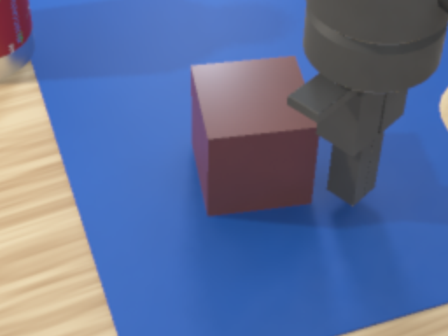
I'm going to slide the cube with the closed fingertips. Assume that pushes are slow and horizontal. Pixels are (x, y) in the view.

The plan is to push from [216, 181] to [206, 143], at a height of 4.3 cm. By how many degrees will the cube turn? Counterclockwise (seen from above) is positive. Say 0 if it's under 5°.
-23
